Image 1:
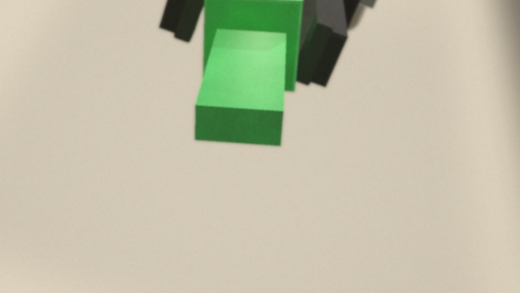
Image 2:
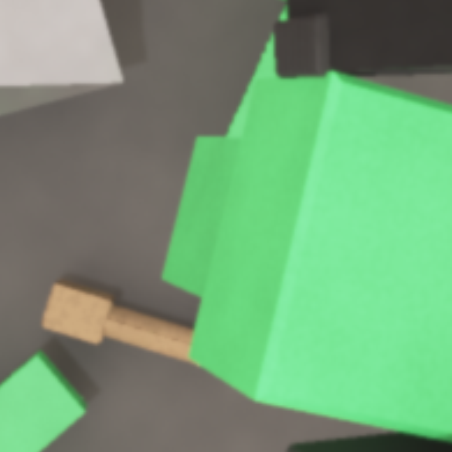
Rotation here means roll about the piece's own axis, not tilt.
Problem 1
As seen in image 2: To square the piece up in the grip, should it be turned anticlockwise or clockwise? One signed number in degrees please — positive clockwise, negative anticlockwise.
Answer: -16.6
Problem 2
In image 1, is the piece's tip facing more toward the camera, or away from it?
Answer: Toward
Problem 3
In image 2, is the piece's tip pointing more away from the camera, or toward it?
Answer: Away
